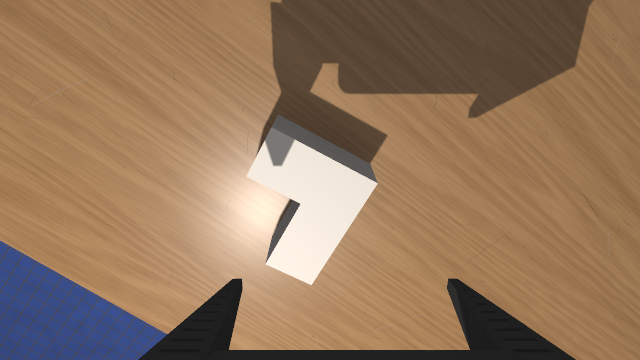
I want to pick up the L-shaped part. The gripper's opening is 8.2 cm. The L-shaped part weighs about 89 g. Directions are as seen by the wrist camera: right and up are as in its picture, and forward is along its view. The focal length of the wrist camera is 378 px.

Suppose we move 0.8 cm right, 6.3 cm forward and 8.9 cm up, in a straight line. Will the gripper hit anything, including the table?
Yes.

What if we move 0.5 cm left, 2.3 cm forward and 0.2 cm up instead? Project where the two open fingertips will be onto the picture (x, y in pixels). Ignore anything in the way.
(242, 265) and (420, 265)

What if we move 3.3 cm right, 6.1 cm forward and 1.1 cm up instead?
(323, 234) and (469, 234)

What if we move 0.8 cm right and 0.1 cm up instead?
(261, 282) and (466, 281)

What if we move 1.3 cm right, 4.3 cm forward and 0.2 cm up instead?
(285, 256) and (444, 256)
